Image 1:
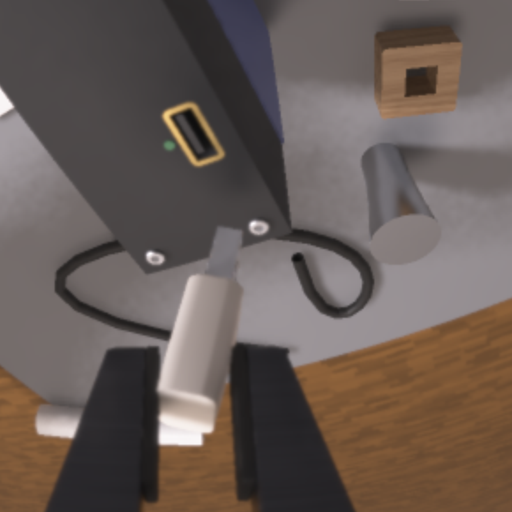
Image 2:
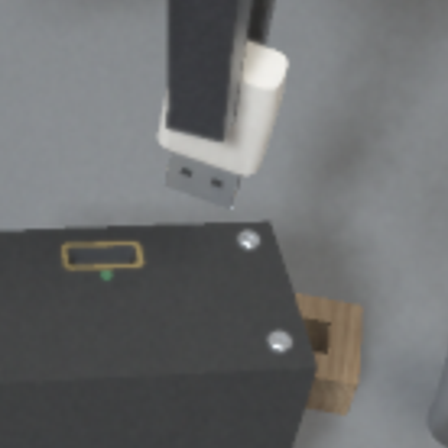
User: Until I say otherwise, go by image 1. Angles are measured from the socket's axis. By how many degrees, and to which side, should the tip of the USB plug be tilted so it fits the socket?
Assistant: 10° to the left
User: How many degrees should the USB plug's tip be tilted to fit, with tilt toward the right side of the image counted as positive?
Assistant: -10°
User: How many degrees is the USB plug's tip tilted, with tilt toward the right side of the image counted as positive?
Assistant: 10°
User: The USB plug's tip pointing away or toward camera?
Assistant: toward
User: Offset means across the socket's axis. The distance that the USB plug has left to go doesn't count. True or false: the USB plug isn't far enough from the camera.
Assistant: False
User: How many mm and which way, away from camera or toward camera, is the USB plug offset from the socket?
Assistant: 14.1 mm away from the camera.
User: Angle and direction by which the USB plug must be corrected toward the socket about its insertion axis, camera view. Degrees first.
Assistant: 27° counterclockwise
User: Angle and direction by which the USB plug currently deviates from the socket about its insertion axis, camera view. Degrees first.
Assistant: 27° clockwise
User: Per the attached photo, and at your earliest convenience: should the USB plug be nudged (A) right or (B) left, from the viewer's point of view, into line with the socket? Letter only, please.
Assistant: B
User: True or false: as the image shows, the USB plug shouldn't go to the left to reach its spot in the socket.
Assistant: False
